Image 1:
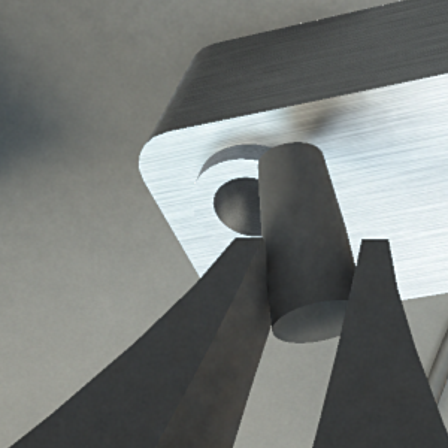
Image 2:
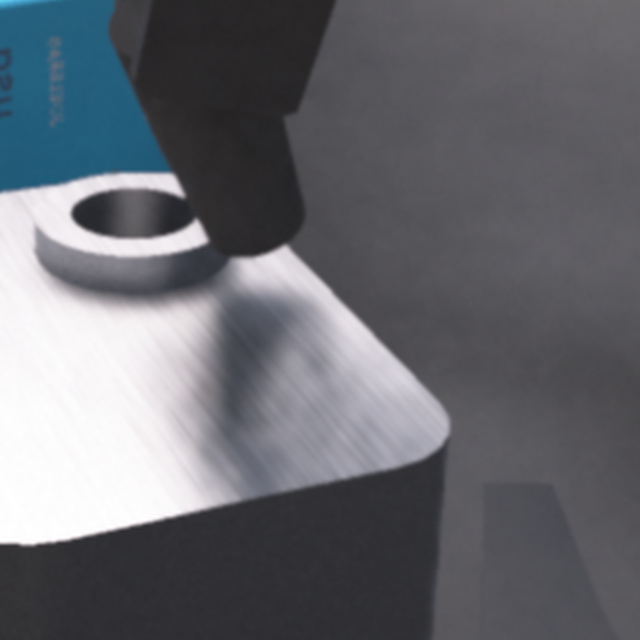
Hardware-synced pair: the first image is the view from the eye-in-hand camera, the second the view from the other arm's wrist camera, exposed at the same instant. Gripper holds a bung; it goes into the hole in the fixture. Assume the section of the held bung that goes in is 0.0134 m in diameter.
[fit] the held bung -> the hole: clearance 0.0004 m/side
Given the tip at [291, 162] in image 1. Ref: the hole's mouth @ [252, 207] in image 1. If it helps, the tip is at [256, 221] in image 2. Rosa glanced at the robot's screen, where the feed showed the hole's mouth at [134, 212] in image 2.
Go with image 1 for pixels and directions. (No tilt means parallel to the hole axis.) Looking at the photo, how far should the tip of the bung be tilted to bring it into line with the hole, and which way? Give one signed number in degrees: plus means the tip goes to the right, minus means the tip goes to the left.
21°
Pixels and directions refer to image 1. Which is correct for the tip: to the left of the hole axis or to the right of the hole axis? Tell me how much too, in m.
0.0042 m right
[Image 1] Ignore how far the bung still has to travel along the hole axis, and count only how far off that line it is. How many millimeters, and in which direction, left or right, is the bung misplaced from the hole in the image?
4.2 mm, right
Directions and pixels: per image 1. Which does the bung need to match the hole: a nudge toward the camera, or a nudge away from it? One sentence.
It needs a nudge away from the camera.
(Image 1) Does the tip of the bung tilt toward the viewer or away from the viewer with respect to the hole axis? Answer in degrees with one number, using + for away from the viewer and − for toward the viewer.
-13
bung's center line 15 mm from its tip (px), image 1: [304, 237]
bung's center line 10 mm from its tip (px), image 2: [231, 155]
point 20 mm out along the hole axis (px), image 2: [133, 45]
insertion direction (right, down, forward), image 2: [-0.06, 0.90, 0.42]
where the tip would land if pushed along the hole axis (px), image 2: [255, 242]
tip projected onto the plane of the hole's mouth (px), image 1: [293, 153]
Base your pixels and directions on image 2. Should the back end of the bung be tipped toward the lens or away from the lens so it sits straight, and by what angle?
Away from the lens, 19°
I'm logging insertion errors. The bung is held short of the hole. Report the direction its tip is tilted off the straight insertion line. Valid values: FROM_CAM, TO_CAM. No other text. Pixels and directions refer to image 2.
FROM_CAM
